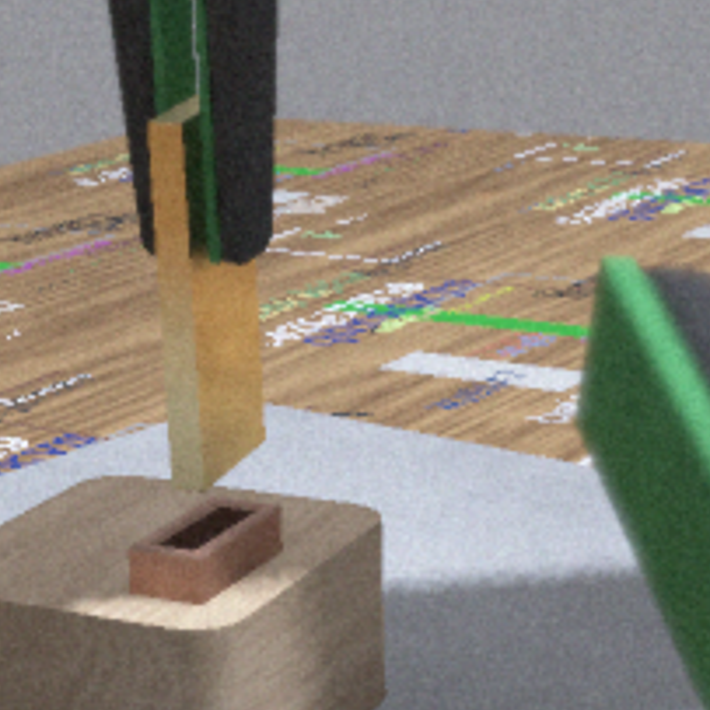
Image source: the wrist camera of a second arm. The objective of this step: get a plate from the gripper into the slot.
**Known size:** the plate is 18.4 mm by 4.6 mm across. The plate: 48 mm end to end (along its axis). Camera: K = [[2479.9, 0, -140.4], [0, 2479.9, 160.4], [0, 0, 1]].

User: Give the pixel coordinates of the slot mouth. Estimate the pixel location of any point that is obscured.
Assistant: [206, 524]

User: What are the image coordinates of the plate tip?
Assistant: [219, 464]

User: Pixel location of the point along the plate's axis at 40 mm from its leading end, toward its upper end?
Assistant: [201, 168]

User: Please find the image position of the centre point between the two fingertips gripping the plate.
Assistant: [207, 252]

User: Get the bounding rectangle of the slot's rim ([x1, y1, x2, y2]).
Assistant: [152, 502, 257, 549]

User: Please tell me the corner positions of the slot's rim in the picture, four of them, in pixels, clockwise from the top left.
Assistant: [152, 543], [219, 502], [257, 507], [192, 549]

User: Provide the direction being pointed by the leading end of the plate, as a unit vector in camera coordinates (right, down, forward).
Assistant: [0.09, 0.96, 0.26]

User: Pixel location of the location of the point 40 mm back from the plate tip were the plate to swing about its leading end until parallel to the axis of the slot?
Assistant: [210, 160]

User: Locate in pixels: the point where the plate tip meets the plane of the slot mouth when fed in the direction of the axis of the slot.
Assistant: [221, 526]

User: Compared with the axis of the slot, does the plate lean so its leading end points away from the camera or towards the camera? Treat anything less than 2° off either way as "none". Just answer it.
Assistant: Away

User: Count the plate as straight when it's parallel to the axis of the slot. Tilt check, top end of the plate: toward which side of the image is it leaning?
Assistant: Left

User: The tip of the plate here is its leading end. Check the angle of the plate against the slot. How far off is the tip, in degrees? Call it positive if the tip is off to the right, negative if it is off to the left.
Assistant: +2°

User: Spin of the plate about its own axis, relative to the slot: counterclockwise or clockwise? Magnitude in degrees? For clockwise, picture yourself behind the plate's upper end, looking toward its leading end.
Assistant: 0°
